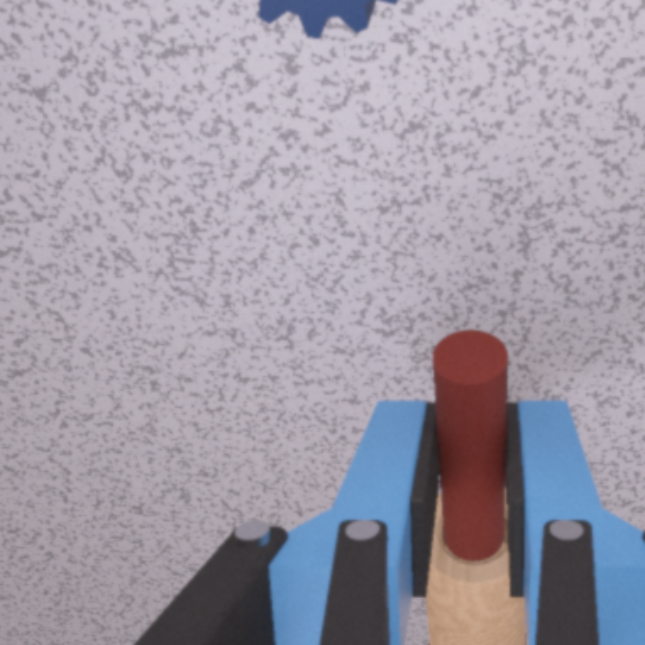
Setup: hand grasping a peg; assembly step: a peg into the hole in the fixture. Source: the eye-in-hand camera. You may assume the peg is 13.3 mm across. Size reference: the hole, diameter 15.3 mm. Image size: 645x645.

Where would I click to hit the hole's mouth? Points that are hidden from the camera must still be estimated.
(475, 529)
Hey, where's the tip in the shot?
(474, 533)
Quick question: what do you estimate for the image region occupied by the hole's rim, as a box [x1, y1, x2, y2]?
[441, 499, 509, 560]
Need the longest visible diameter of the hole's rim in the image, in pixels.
68
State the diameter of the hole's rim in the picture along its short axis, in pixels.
61
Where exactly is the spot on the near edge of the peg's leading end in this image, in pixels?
(474, 561)
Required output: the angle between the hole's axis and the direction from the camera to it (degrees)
33
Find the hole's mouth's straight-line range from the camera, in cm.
18.8 cm
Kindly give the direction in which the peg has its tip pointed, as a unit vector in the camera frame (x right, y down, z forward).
[0.00, 0.79, 0.61]
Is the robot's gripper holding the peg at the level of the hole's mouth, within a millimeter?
No
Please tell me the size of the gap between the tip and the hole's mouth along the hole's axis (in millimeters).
3.8
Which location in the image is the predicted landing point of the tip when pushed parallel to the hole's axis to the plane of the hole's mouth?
(474, 543)
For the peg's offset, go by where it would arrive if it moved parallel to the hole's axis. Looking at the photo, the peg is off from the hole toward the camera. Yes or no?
Yes
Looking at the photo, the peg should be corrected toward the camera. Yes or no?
No
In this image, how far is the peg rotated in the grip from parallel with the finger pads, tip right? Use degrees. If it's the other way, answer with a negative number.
0
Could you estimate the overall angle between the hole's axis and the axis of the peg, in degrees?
0
